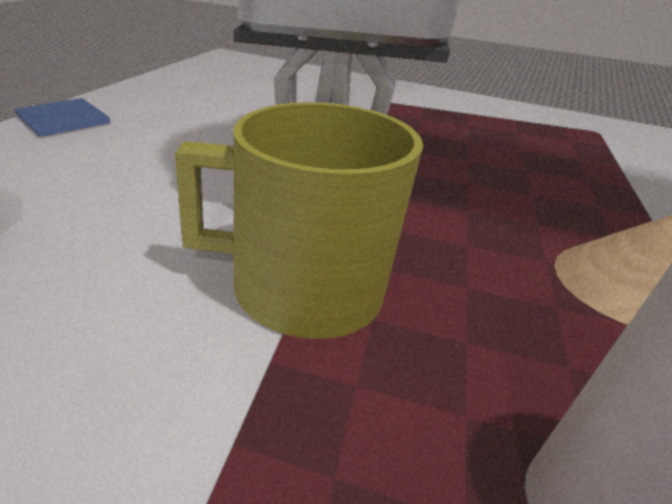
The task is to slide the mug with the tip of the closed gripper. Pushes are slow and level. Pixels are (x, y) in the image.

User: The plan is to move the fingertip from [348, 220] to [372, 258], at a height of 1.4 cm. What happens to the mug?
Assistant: It slides, and turns clockwise by about 25° (seen from above).
